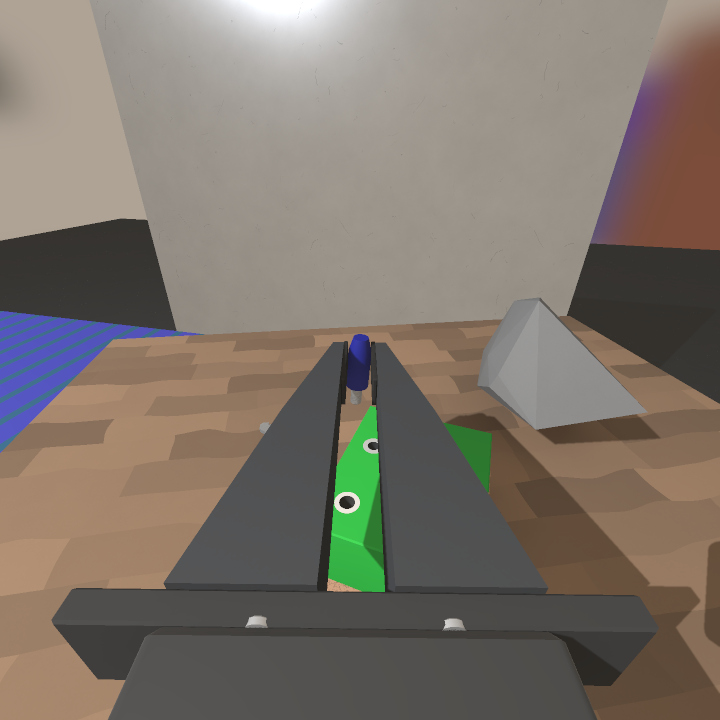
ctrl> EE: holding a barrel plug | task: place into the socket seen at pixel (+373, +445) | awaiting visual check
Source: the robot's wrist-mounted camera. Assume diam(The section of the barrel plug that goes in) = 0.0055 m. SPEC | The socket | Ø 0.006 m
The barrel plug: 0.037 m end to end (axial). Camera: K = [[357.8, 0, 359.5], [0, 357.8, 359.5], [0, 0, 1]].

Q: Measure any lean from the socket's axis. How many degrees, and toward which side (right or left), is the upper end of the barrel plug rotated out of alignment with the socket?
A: 3° to the right

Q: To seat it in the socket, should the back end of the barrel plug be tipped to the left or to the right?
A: left

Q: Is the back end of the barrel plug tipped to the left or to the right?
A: right

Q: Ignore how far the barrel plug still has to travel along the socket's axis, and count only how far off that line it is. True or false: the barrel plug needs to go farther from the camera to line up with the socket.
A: False

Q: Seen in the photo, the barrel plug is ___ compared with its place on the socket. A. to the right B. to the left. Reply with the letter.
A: B

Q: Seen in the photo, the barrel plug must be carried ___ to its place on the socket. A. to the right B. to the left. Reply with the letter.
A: A

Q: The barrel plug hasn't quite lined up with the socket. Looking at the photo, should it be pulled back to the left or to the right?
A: It should be pulled back to the right.
